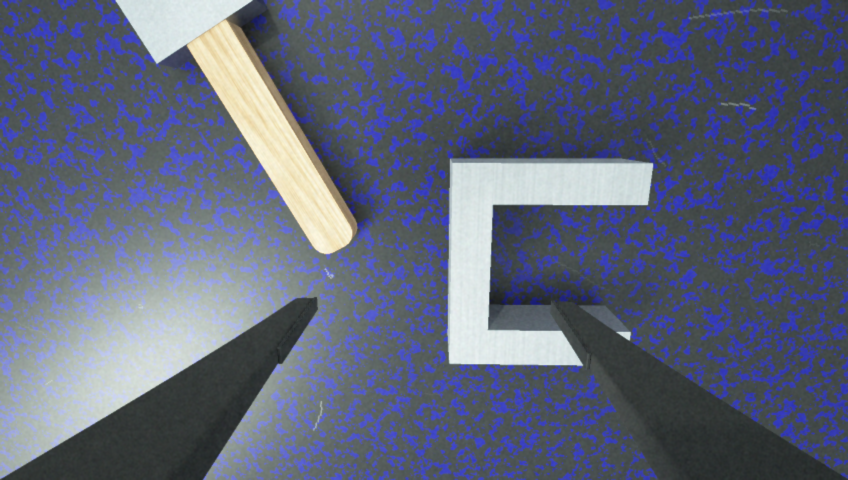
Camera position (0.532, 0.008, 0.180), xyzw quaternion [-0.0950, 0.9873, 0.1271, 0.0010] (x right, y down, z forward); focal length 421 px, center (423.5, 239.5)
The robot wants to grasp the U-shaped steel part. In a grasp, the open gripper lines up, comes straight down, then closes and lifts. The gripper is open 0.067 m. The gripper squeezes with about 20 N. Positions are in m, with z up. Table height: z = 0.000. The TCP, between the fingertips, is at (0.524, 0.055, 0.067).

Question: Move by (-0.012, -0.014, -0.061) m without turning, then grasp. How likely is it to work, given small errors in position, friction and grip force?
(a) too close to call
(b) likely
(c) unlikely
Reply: b

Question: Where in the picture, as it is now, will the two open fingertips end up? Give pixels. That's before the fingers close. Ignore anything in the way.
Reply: (388, 220) and (548, 222)
